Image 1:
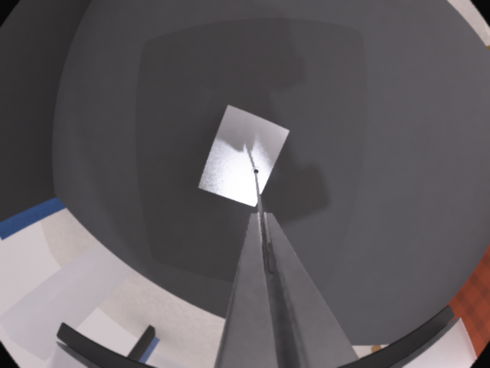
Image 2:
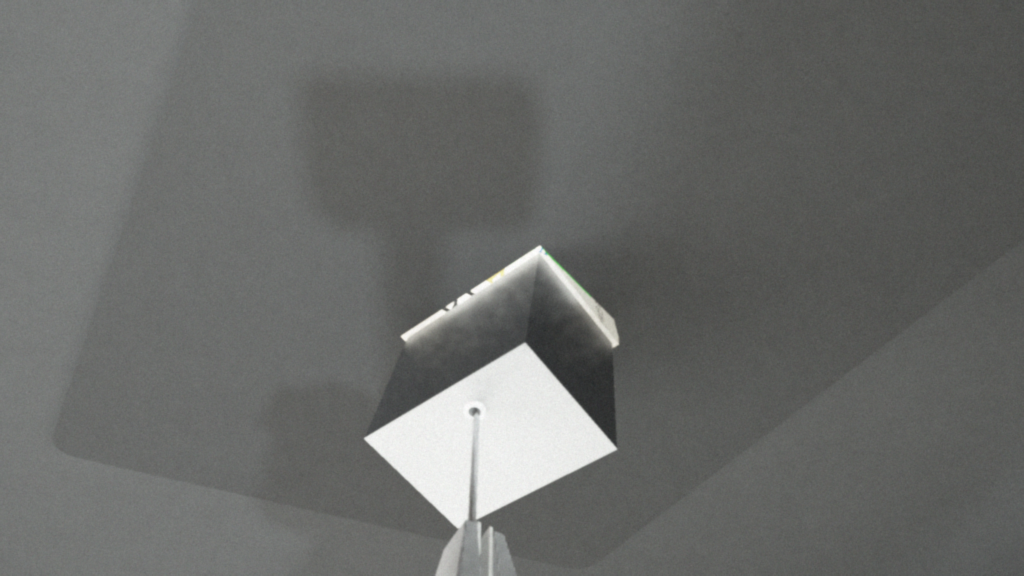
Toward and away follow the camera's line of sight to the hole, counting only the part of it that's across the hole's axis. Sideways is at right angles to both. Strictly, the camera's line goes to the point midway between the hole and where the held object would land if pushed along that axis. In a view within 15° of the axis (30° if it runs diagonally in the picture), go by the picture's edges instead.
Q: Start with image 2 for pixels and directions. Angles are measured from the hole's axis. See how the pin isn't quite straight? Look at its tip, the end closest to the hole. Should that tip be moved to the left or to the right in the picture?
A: Right
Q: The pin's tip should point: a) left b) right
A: b
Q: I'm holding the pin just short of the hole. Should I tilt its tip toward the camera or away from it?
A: Toward the camera.
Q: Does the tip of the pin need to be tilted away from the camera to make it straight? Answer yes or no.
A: no
